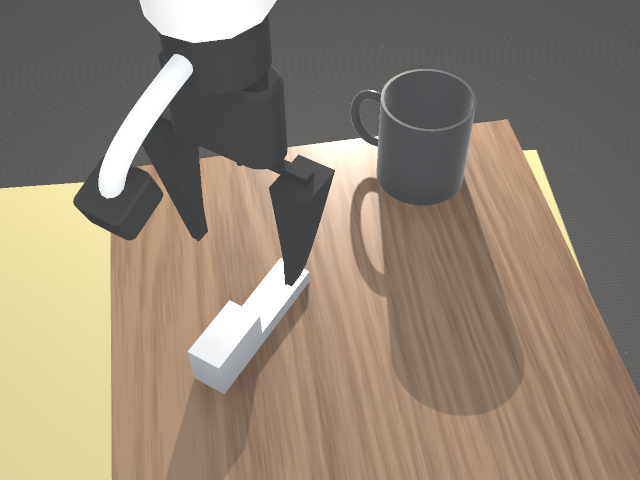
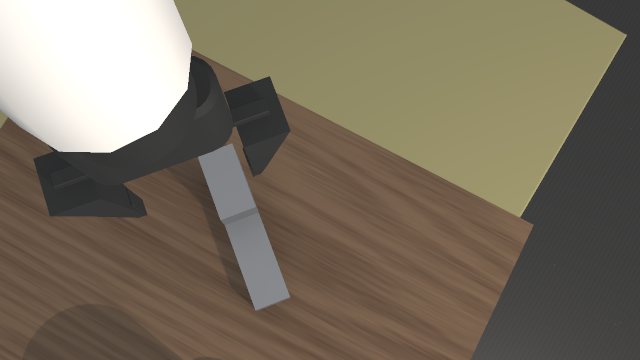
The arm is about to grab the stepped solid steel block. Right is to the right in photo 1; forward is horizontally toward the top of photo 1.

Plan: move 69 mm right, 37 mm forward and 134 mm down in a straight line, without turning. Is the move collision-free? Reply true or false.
false
